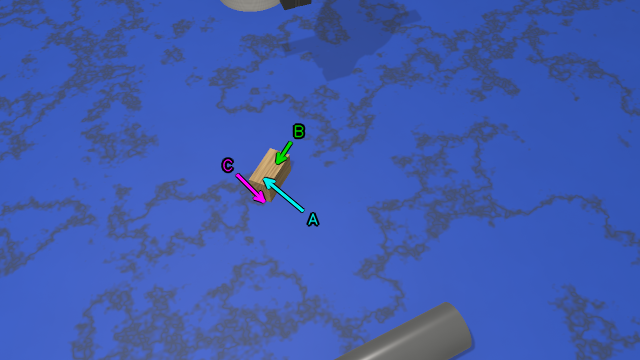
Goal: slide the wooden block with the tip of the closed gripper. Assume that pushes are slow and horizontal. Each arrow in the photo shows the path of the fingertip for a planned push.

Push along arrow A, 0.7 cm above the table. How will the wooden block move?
It slides, and turns clockwise by about 45° (seen from above).
